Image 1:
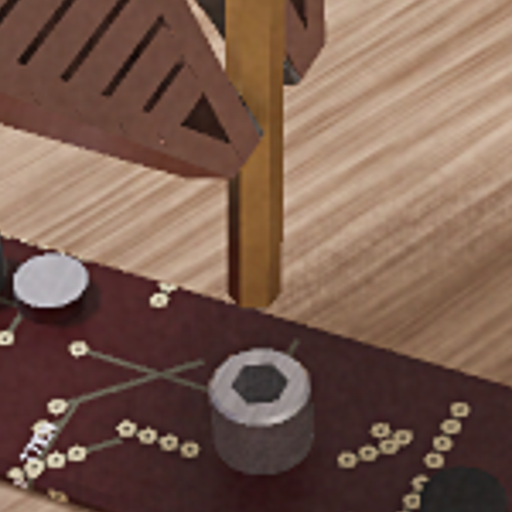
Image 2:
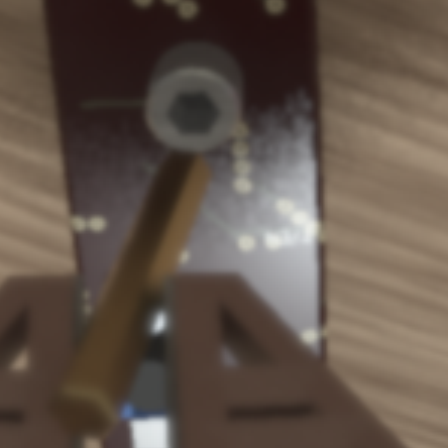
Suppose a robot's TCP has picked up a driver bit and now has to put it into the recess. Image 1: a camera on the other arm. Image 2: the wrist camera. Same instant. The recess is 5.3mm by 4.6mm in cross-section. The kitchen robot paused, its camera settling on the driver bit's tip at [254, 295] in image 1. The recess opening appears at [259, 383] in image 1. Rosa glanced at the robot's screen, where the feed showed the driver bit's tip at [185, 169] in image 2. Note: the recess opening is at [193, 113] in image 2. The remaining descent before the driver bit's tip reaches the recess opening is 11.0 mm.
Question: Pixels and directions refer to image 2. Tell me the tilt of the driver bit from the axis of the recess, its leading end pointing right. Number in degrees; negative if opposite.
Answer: 7
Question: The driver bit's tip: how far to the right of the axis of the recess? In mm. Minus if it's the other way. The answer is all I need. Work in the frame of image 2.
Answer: 0.0
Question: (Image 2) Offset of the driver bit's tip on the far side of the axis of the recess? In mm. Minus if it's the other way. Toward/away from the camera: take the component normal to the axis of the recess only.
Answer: 0.0
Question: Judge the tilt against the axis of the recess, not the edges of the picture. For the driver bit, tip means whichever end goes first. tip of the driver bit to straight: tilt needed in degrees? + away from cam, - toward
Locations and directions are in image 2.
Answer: +2°
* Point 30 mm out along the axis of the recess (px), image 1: [242, 132]
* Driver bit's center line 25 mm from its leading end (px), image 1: [255, 55]
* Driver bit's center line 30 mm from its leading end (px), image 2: [96, 383]
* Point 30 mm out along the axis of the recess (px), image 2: [168, 292]
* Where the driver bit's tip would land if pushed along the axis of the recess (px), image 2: [193, 113]
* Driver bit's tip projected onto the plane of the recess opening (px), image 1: [260, 383]
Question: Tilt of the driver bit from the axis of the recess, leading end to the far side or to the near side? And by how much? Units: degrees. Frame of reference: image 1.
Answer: Near side, 7°
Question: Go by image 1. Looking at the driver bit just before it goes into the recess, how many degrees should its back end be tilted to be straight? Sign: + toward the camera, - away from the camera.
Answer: +7°
